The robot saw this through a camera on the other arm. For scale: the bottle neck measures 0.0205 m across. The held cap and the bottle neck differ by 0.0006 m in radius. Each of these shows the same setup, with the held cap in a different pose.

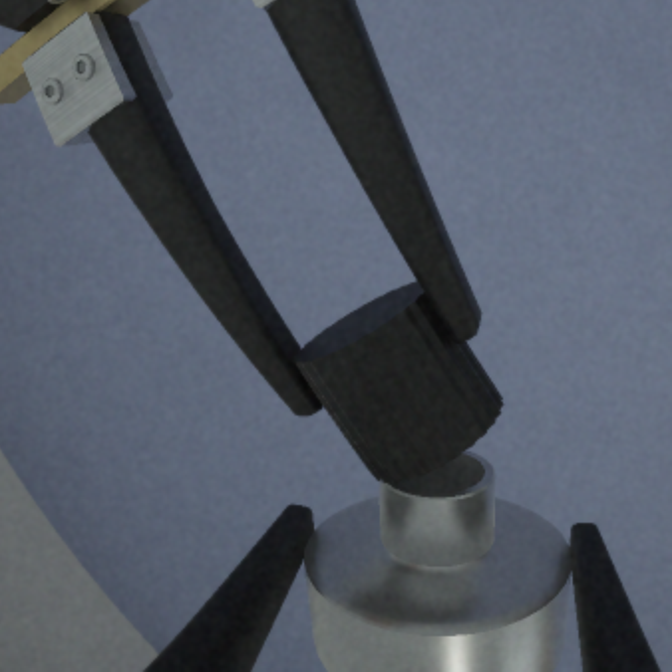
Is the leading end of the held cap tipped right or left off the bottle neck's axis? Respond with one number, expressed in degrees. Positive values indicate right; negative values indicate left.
+31
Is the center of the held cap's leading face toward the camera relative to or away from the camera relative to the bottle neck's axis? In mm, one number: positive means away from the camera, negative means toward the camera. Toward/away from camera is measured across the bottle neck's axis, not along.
+0.3
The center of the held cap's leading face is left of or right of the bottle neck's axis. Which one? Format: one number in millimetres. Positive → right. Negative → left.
0.0

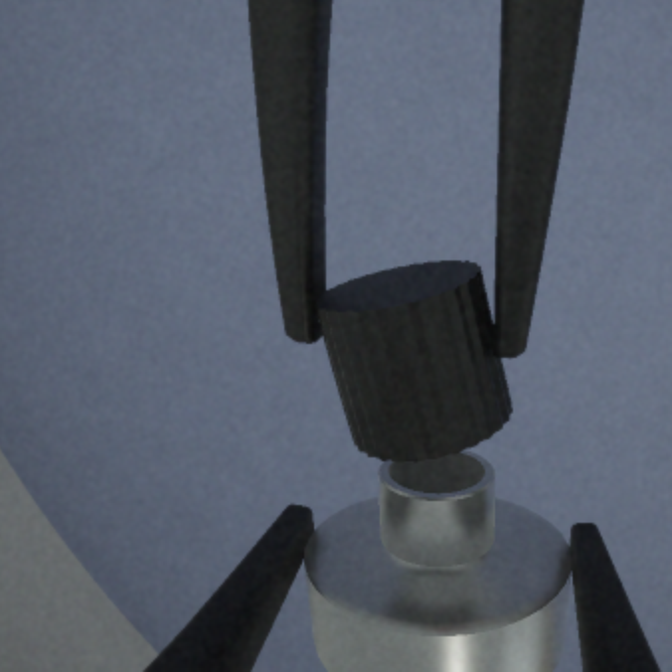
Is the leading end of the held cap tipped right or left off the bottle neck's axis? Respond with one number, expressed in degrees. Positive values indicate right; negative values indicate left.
+13
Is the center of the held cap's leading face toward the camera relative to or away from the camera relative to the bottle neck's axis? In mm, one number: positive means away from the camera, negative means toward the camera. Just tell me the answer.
-5.4
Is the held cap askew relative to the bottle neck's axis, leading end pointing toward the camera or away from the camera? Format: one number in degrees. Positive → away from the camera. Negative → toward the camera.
+1
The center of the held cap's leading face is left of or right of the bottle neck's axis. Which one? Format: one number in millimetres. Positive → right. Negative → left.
-0.6

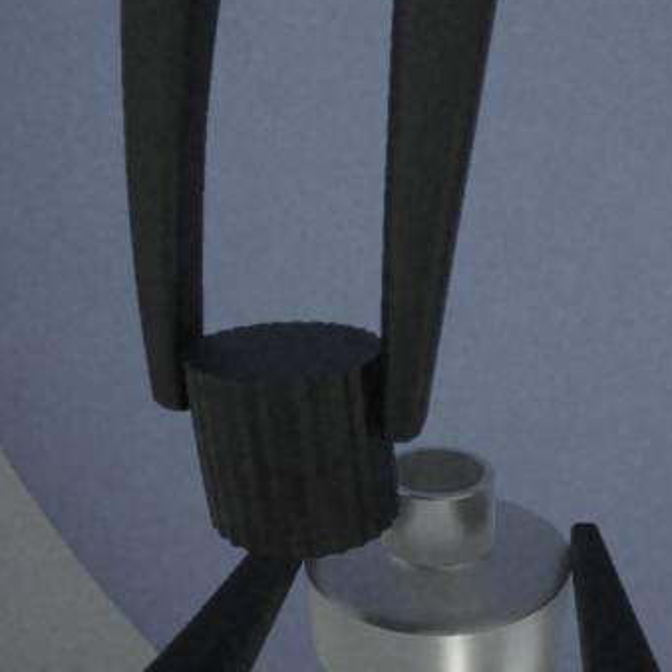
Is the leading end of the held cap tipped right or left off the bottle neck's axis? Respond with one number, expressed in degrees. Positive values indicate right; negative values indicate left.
+4
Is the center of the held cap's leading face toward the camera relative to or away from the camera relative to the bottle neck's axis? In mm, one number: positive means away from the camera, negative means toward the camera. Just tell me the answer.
-24.4
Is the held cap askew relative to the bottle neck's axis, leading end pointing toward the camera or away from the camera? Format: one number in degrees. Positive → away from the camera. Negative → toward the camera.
-1
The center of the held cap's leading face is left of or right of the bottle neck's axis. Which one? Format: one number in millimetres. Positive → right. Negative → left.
-20.6

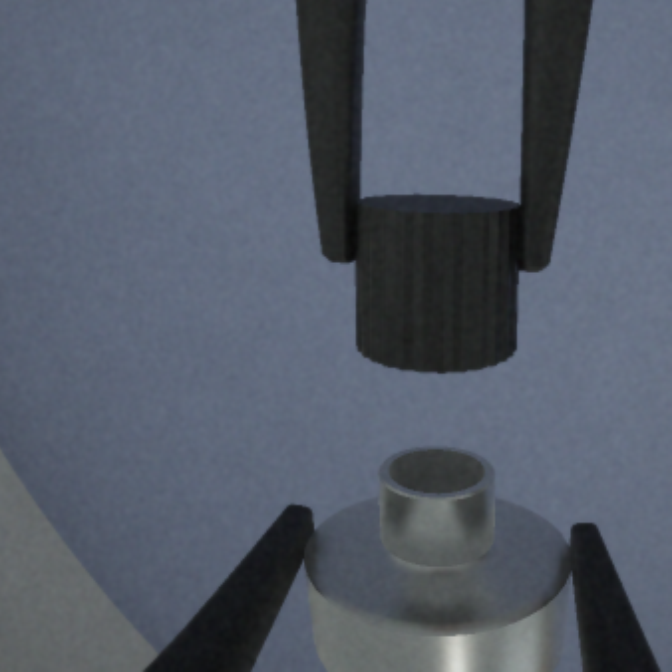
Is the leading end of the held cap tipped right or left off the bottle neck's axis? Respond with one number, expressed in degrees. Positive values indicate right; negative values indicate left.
0
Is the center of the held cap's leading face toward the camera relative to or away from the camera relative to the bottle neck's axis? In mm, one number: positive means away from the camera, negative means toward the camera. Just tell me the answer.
0.0
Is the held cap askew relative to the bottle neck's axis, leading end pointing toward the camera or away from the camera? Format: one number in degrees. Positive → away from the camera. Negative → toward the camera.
0
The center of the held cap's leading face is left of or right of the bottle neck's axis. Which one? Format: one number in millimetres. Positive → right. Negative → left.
0.0

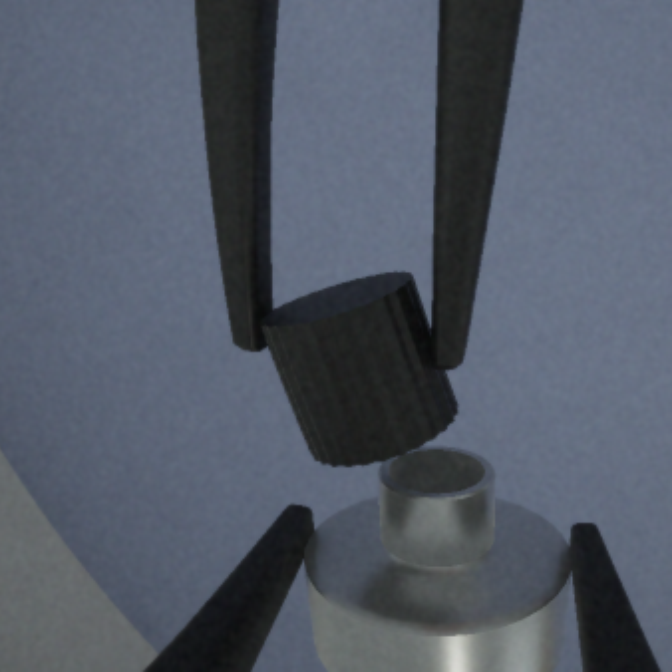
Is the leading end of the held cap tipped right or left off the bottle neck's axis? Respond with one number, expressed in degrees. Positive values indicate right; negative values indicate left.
+18
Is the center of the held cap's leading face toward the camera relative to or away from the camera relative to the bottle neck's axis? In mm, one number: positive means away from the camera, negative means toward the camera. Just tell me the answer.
-1.2
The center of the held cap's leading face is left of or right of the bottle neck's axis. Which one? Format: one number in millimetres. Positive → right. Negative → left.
-8.9

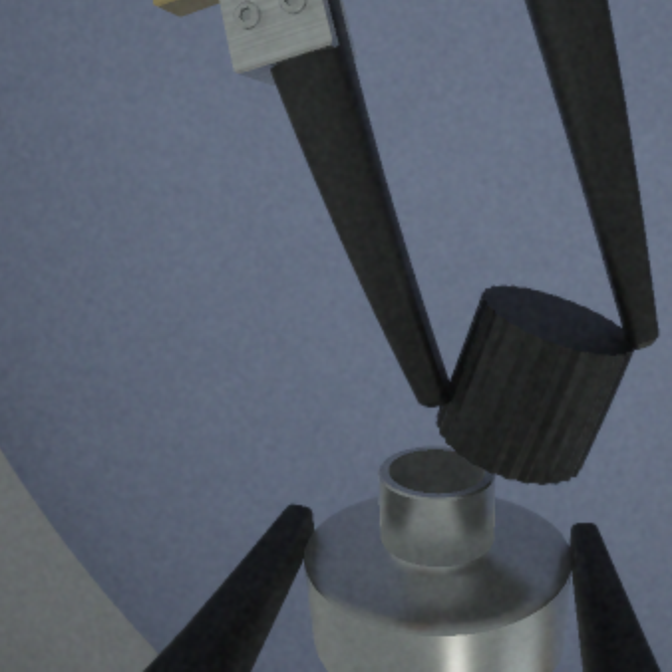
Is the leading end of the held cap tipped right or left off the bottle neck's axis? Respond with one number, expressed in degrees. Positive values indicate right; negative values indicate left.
-18
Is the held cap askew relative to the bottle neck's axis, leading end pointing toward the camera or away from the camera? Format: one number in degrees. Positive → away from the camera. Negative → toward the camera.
+4
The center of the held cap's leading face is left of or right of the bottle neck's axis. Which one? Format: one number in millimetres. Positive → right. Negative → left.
+12.6

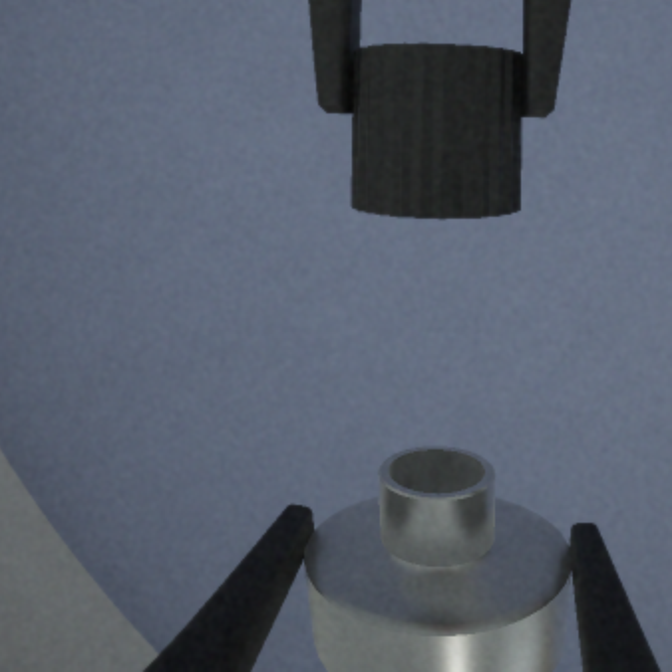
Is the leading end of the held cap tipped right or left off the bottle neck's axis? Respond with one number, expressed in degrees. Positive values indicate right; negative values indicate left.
0
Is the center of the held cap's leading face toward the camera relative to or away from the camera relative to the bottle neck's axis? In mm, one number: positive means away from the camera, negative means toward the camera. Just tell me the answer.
-3.1
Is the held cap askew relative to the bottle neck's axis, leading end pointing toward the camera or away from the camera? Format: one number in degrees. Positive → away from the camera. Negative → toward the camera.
0
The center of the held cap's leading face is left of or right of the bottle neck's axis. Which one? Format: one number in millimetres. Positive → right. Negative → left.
-0.3

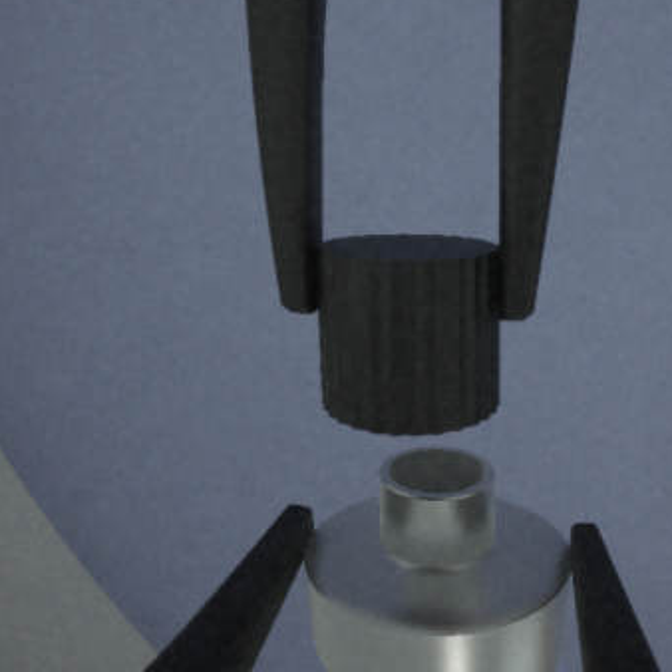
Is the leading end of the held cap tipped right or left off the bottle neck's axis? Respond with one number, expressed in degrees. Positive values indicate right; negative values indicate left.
+1
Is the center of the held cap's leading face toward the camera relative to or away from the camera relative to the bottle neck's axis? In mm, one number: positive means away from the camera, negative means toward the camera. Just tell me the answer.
-12.5
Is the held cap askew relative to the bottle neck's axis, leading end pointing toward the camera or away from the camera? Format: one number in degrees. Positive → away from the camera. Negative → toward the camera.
-2
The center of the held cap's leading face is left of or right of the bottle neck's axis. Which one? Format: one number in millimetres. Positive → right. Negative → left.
-4.1
